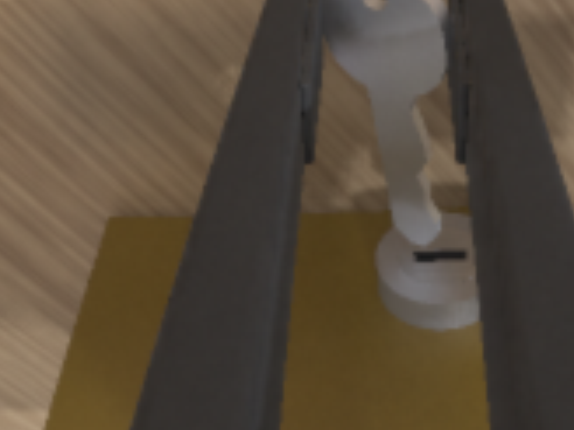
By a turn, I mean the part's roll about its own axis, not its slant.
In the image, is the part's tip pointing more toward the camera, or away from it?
Away
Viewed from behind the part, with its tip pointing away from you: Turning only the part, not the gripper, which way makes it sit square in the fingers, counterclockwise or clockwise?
Counterclockwise
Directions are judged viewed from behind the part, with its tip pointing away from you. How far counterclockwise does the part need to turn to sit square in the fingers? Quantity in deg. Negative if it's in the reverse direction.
+30
